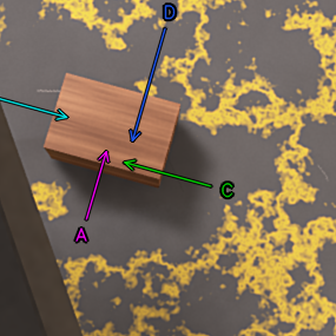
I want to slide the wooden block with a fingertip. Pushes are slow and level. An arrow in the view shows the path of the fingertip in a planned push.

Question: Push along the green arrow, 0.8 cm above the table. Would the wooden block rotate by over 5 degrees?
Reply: Yes.
